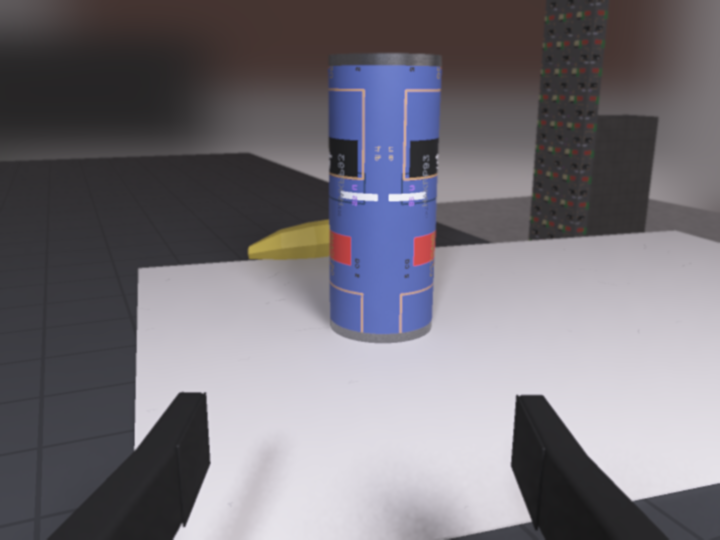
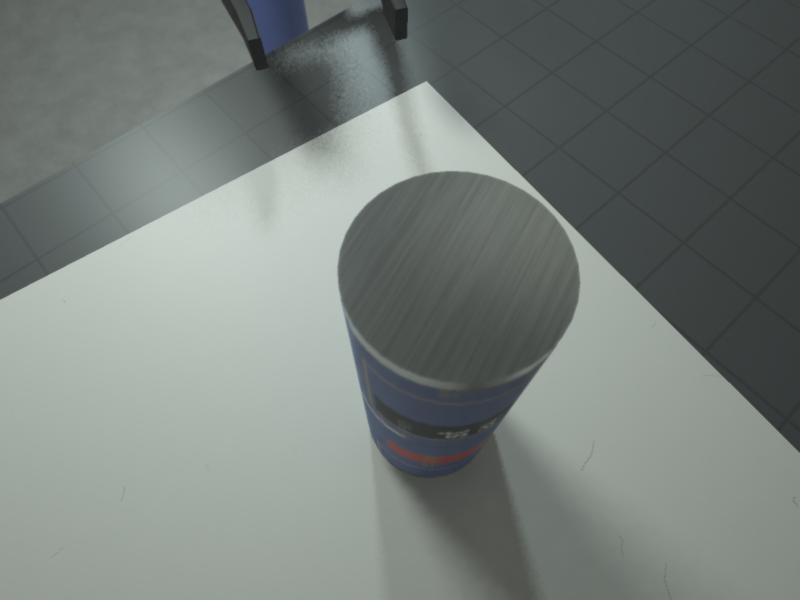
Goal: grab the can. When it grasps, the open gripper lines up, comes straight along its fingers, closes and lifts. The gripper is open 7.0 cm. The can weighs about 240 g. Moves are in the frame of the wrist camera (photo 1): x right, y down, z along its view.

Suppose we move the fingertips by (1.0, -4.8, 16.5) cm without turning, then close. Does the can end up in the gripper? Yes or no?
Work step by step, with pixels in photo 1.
Open fingertips: (308, 246) and (455, 247)
Their height above the table: 4.6 cm
Way in: clear.
The fingers overlap it by 0.7 cm from their tips.
They meet a corner or a slope.
That's too steep for friction to hold.
Answer: No

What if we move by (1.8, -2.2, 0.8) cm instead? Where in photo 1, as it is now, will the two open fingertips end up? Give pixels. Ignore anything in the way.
(292, 330) and (581, 332)

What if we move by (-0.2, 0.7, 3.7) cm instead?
(231, 421) and (476, 423)
